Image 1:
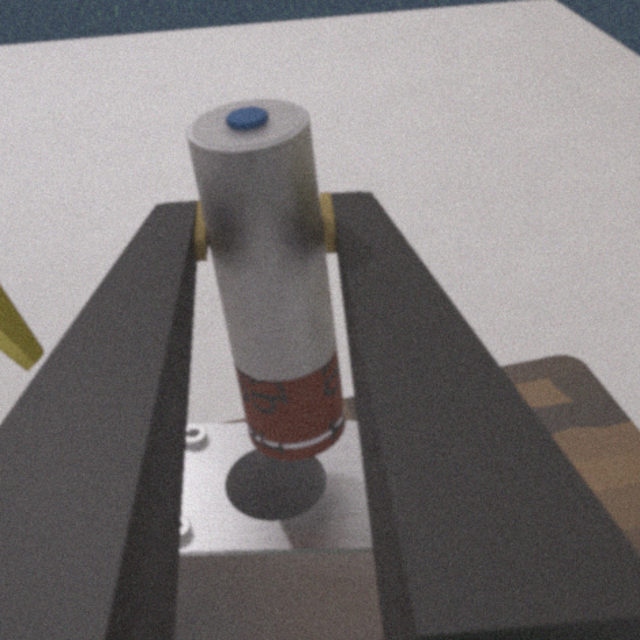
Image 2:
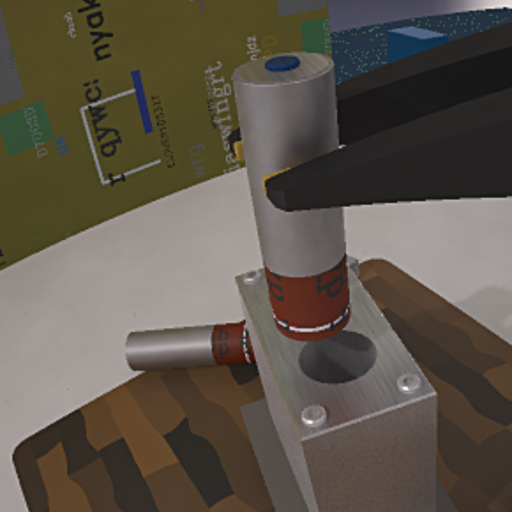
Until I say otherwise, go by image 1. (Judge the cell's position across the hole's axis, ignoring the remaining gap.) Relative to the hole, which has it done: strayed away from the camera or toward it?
away
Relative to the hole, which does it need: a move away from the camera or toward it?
toward
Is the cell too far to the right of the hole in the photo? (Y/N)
Y
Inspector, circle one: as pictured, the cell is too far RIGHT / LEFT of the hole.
Right
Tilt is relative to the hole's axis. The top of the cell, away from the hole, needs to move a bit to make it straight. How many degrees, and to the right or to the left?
4° to the right
